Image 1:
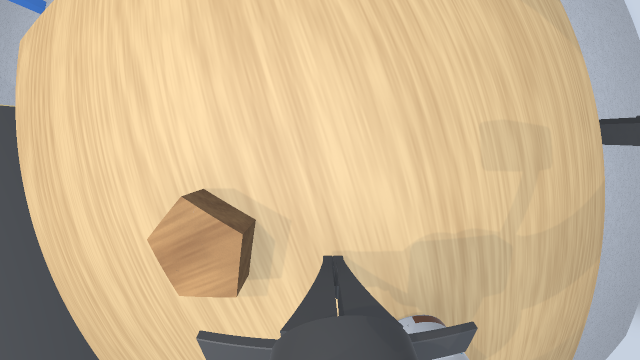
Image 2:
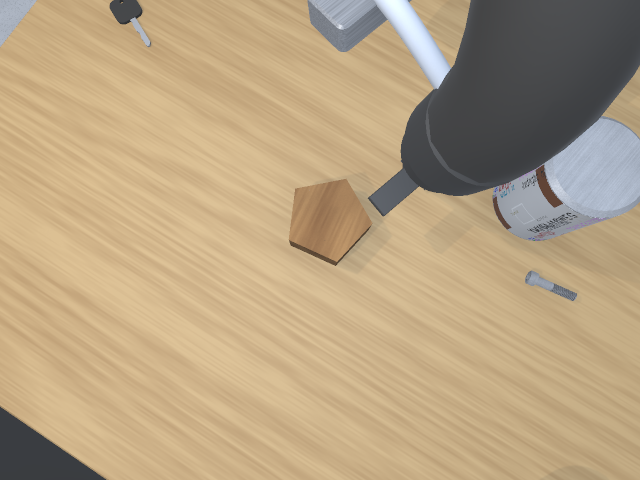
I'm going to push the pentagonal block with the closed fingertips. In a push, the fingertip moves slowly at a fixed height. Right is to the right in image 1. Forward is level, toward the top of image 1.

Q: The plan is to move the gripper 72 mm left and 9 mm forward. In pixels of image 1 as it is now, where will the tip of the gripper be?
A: (228, 246)

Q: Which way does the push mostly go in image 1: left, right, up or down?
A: left

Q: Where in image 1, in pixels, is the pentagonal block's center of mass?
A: (204, 246)

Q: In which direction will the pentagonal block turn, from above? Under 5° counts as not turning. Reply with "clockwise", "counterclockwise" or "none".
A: none
